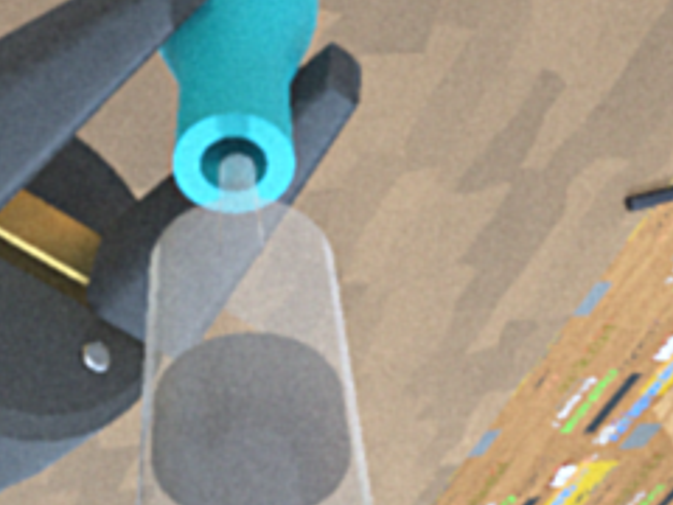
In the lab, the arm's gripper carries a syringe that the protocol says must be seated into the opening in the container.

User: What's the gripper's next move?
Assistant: It's lined up and straight, so slide it straight in.
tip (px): (237, 168)
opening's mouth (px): (233, 164)
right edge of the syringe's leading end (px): (253, 167)
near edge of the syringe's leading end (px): (237, 154)
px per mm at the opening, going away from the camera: 6.9
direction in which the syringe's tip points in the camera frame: [-0.03, -0.49, 0.87]
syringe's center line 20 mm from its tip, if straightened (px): (237, 286)
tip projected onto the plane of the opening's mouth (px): (237, 156)
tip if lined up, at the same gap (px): (233, 176)
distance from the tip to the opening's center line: 1.3 mm
